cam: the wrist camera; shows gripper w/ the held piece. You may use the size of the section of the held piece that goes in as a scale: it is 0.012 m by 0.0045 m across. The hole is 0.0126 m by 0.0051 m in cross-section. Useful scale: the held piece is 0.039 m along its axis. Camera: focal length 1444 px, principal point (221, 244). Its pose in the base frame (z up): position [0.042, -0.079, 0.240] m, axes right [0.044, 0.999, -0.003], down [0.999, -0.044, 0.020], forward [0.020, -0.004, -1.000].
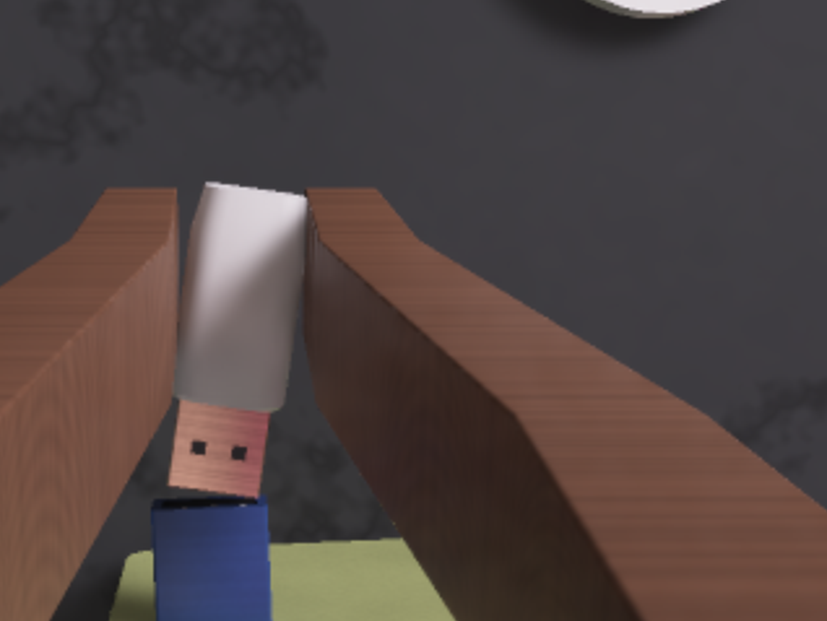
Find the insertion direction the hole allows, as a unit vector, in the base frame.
[1.00, 0.00, 0.00]

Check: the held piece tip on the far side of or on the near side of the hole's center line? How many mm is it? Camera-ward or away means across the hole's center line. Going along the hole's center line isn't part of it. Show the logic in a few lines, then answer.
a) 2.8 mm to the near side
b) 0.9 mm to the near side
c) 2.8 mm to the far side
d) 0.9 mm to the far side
Leading end at (212, 488), hole at (209, 502)
Gap along the axis ≈ 2.4 mm
Pushed straight in, it lands at (213, 506)
Its miss has a component of 4.3 px to the near side
Scale that way ≈ 1.51 px/mm
Offset = 4.3 / 1.51 = 2.8 mm
So: a

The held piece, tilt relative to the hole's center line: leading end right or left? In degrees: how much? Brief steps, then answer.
Leading end at (212, 488)
30 mm back along its center line: (245, 263)
If it were straight, that would be at (202, 259)
The difference has a component of 42.2 px right
At about 7.7 px/mm, that's 42.2 / 7.7 = 5.5 mm
Its back end leans asin(5.5 / 30) = 11° that way, so its leading end points left
So: 11° left

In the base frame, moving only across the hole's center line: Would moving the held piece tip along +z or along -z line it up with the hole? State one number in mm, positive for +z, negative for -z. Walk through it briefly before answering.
Move right ≈ -0.5 mm, along [0.00, 1.00, -0.02]
Move to the far side ≈ 2.8 mm, along [0.00, -0.02, -1.00]
z: -0.5 × -0.02 + 2.8 × -1.0 = -2.8 mm
So: -2.8

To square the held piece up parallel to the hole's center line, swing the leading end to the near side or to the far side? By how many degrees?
5° to the near side

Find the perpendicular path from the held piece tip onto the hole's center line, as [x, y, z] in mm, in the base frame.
[0.0, -0.6, -2.8]
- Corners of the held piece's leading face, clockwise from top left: (167, 477), (257, 489), (258, 499), (166, 486)
